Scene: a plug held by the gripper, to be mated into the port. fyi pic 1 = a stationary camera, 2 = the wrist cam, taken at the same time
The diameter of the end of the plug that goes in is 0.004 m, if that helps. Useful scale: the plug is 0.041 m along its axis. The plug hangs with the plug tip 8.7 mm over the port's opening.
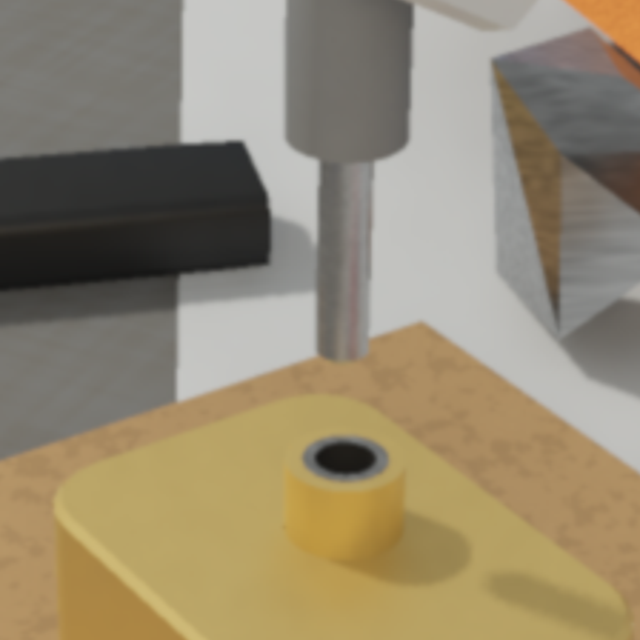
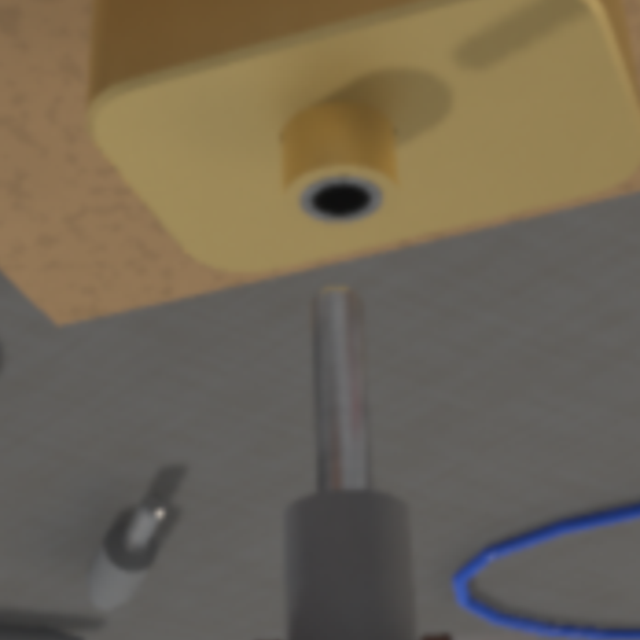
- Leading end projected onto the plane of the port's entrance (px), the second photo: [331, 201]
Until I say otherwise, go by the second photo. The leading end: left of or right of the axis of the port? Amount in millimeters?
Left, 0.8 mm
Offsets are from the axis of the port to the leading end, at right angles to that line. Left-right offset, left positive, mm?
0.8 mm
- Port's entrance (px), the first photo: [345, 458]
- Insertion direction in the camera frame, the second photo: [-0.05, -0.80, 0.60]
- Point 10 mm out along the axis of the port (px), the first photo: [348, 344]
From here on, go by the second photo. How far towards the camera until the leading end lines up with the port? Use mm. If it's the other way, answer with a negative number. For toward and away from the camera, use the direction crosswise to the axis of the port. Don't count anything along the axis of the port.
0.3
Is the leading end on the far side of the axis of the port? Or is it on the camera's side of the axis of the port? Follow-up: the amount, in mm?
Far side, 0.3 mm
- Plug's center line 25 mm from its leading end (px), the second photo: [350, 607]
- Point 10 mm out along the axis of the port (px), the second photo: [347, 309]
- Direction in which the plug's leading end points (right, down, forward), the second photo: [-0.04, -0.80, 0.60]
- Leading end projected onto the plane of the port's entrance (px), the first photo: [339, 453]
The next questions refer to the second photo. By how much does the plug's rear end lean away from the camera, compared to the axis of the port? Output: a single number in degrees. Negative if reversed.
0
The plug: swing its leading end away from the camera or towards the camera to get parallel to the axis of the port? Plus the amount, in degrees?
0°
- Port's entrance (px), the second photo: [341, 199]
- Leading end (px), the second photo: [336, 296]
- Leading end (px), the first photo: [341, 355]
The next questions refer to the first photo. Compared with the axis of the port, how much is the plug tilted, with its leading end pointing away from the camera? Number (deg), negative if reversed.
-1
